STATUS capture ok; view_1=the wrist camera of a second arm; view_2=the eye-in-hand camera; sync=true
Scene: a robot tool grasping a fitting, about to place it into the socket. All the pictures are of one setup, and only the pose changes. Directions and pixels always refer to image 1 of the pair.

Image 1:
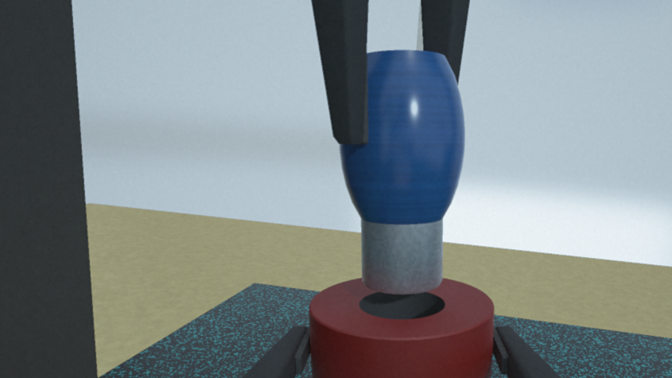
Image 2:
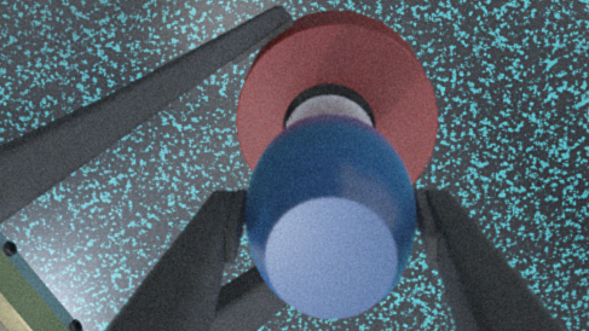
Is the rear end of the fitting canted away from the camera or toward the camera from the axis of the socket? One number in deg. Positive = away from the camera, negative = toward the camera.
0

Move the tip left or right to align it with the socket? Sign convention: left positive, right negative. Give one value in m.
0.000
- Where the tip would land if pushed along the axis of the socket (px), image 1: [402, 303]
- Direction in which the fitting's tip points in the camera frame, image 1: [0.00, 0.98, 0.19]

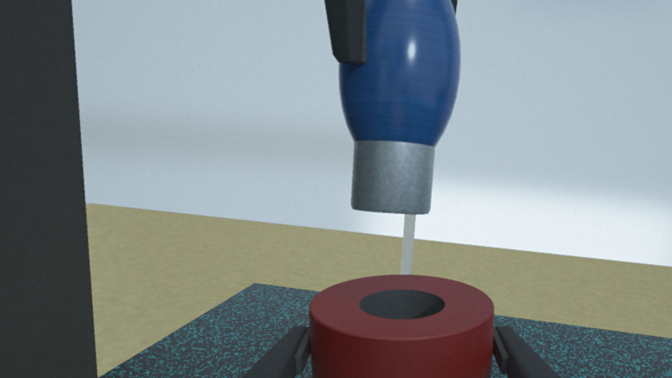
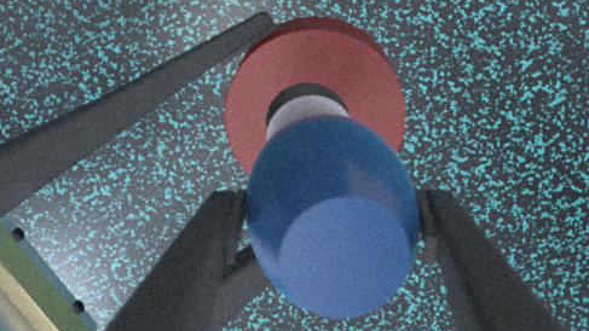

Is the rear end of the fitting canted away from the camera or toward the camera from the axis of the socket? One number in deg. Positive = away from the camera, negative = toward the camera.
6

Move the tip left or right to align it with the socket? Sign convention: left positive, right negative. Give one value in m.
-0.003
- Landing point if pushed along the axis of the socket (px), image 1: [390, 298]
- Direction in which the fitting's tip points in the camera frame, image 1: [-0.07, 0.99, 0.09]

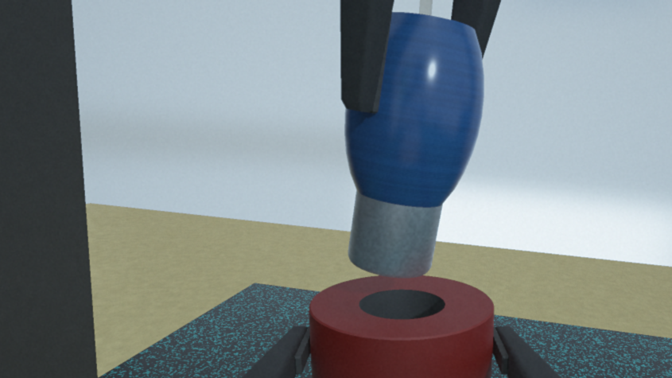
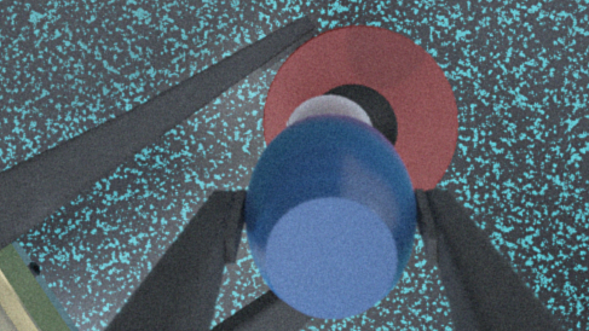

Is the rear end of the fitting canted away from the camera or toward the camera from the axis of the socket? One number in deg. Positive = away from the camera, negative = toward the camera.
-5

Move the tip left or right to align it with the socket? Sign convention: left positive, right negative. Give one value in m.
-0.004
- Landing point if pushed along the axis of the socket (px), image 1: [389, 309]
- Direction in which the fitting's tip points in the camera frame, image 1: [-0.16, 0.95, 0.26]

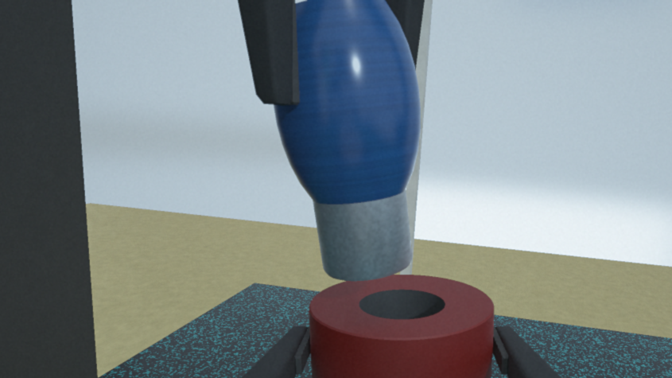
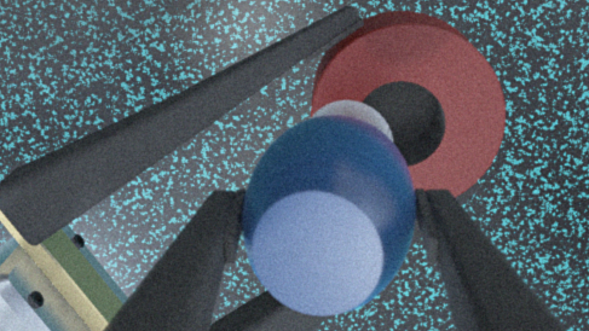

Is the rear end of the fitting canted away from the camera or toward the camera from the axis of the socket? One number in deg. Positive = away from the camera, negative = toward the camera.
-4

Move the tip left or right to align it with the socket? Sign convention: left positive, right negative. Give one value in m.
-0.009
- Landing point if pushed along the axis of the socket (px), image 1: [369, 319]
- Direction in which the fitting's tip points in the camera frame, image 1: [0.10, 0.96, 0.26]

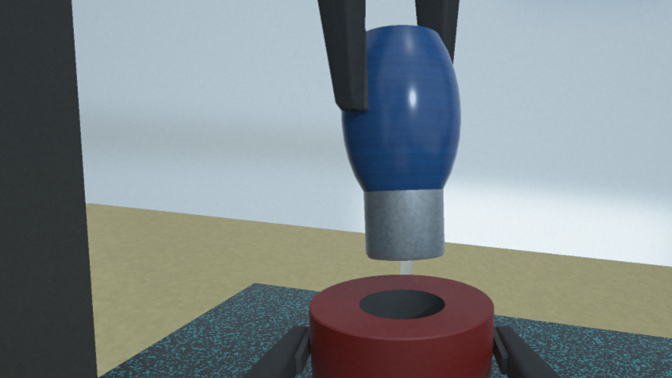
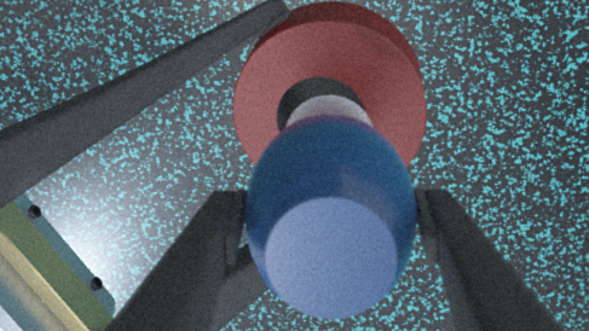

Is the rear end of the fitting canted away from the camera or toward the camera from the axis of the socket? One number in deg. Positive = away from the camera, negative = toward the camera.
6

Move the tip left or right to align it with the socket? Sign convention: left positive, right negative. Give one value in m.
0.001
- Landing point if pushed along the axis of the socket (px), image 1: [405, 299]
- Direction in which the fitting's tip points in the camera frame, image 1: [0.03, 1.00, 0.08]
